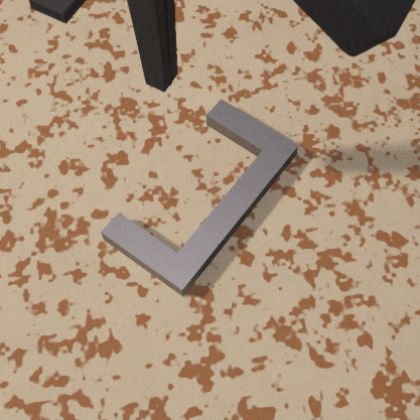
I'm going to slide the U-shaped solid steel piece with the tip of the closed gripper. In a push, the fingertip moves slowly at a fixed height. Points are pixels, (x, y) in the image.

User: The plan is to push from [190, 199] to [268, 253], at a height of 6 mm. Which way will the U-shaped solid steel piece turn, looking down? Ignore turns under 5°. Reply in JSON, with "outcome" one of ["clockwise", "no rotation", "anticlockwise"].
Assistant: {"outcome": "anticlockwise"}

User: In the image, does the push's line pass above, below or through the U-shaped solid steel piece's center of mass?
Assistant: Below it

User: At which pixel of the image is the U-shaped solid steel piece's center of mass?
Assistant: [215, 199]

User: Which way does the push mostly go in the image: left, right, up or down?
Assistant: right
